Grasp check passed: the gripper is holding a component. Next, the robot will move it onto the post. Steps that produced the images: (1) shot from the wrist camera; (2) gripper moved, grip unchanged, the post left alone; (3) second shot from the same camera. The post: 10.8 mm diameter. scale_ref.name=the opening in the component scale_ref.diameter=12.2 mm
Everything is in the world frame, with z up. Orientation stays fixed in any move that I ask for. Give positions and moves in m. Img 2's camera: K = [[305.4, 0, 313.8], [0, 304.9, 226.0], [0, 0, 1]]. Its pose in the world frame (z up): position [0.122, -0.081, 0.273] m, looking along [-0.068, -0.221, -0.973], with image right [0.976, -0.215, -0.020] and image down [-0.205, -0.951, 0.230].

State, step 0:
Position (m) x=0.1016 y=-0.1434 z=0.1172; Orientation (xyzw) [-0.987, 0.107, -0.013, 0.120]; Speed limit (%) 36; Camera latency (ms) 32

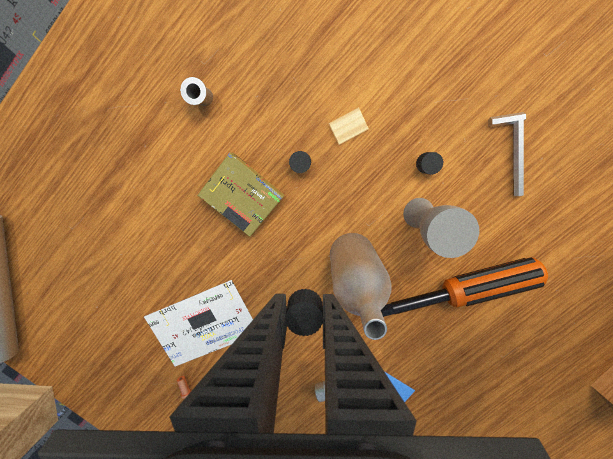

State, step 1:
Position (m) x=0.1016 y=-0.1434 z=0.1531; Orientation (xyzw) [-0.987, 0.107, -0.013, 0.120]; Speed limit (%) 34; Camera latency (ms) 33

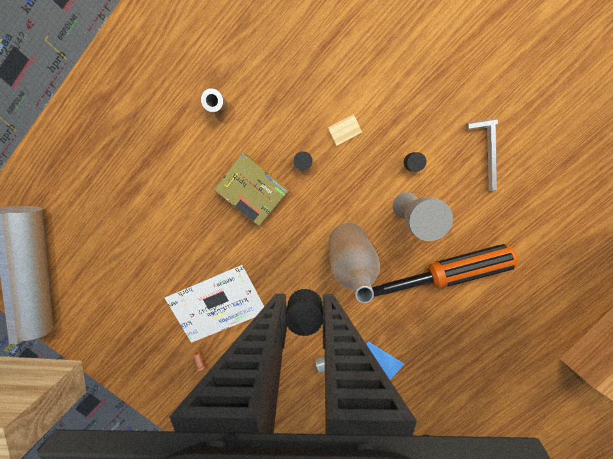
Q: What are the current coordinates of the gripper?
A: x=0.1016 y=-0.1434 z=0.1531

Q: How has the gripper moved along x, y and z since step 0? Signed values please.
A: x=0.0000 y=0.0000 z=0.0359

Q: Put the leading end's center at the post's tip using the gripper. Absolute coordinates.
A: x=0.1306 y=-0.1626 z=0.1168

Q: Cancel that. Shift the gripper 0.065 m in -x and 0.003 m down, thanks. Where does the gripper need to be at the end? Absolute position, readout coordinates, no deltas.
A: x=0.0366 y=-0.1434 z=0.1501

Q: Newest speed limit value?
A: 34%
